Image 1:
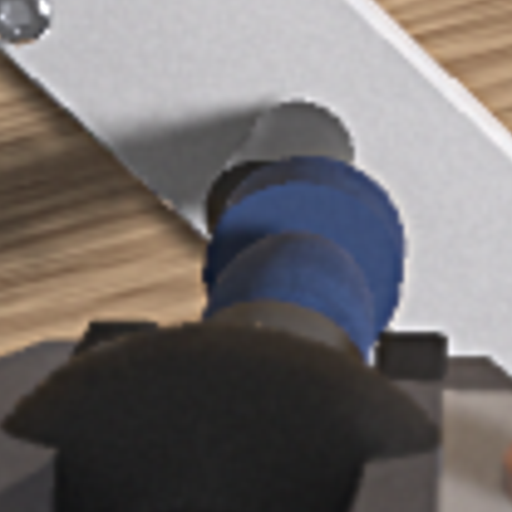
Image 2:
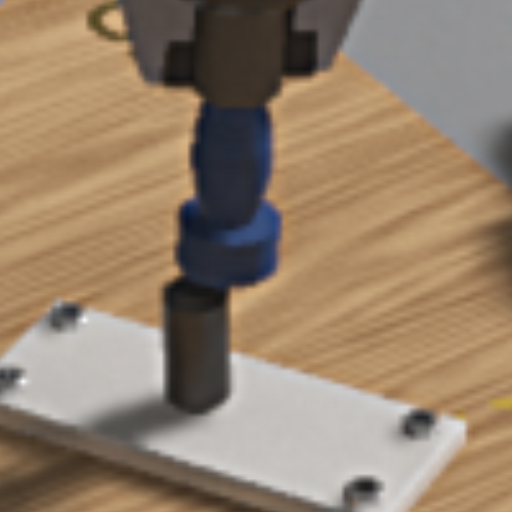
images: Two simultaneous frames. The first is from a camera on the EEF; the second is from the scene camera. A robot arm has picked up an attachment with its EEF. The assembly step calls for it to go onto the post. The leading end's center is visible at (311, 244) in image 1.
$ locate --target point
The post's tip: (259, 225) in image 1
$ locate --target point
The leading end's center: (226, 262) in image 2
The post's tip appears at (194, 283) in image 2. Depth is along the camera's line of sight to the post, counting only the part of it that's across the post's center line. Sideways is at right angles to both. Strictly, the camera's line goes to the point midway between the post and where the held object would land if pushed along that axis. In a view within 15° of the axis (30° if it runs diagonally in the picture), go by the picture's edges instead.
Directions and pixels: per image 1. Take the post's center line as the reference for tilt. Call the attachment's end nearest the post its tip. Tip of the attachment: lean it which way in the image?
Right

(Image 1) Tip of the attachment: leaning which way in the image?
Left

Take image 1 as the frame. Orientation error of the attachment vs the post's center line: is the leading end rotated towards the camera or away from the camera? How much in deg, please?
4° away

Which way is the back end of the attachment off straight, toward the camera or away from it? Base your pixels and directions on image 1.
Toward the camera, by 4°.
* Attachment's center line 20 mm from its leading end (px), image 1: (287, 331)
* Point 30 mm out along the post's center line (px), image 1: (177, 368)
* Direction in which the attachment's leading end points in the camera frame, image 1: [0.02, -0.26, 0.97]
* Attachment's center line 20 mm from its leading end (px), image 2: (232, 152)
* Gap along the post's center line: 0.0033 m
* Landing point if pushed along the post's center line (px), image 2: (227, 279)
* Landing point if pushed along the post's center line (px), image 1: (317, 231)
